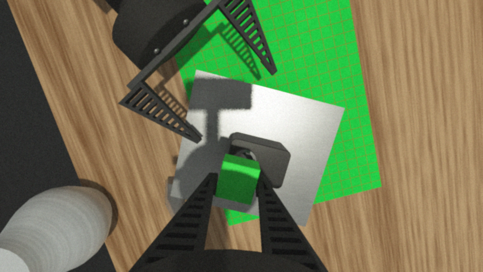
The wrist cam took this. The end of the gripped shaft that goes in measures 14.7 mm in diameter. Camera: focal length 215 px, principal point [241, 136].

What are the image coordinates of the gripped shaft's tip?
[239, 161]

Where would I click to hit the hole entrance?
[244, 160]

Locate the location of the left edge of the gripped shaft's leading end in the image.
[230, 161]

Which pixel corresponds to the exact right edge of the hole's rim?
[253, 160]

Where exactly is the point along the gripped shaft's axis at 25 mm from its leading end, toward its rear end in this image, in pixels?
[238, 170]

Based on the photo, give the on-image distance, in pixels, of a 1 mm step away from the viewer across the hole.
1.0

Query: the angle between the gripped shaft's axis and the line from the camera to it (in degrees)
15

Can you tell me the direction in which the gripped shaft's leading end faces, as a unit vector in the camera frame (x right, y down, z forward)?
[0.01, -0.15, 0.99]

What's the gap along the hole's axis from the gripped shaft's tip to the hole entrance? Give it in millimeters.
Can't tell exactly from this far: probably 0 to 20 mm. A closer look would settle it.

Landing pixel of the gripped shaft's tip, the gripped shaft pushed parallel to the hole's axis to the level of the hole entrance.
[239, 159]

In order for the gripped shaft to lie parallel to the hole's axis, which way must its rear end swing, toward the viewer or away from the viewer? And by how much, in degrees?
2 deg away

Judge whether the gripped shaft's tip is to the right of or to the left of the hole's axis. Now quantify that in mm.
5 mm left

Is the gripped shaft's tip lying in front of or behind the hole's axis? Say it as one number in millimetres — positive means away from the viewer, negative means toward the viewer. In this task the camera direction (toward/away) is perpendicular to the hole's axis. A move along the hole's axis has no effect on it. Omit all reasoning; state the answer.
-2

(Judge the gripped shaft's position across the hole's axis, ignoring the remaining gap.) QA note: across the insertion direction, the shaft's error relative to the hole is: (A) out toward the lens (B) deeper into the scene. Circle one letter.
A
